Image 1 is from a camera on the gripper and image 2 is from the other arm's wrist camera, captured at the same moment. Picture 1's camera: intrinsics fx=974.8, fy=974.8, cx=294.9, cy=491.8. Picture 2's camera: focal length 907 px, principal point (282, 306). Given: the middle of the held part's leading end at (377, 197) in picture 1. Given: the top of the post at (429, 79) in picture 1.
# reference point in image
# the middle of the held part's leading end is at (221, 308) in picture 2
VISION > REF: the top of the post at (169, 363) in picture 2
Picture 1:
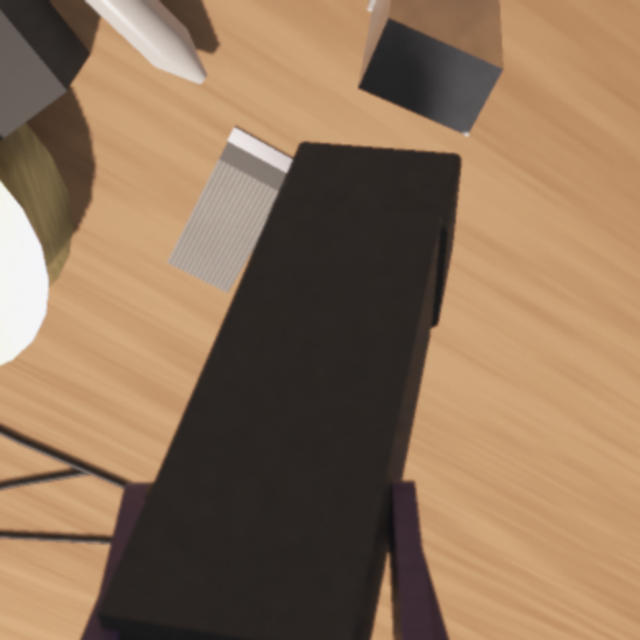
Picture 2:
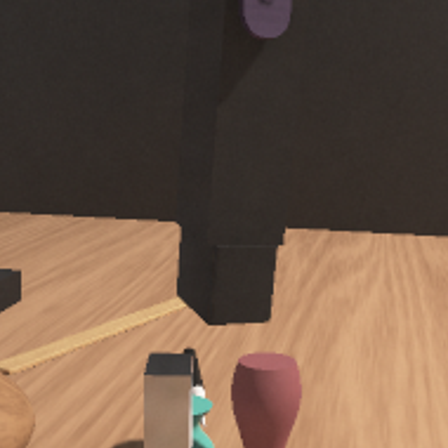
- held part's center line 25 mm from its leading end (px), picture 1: (350, 287)
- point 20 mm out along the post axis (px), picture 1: (425, 135)
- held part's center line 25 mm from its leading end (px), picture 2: (229, 217)
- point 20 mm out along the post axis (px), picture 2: (169, 293)
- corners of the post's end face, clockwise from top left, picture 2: (149, 352), (193, 353), (190, 376), (143, 375)
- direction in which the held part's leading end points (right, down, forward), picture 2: [-0.10, 0.95, 0.31]
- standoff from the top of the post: 17 mm
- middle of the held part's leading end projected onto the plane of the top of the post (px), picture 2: (220, 366)
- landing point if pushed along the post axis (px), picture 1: (383, 149)
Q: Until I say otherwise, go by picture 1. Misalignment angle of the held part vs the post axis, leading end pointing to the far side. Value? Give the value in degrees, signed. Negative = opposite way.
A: -2
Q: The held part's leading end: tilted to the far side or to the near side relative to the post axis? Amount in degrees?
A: 2 degrees to the near side
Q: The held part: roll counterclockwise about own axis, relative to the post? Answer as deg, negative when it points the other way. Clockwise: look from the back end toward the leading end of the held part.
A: 22
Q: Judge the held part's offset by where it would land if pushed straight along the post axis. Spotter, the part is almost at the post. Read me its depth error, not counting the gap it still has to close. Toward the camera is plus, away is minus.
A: -13 mm
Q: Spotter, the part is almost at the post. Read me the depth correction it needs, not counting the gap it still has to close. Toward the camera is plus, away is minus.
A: +13 mm
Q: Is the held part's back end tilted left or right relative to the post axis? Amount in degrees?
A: 5 degrees left
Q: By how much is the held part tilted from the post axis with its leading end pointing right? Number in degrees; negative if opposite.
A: 5
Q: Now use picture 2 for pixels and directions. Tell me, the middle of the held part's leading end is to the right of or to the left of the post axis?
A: right
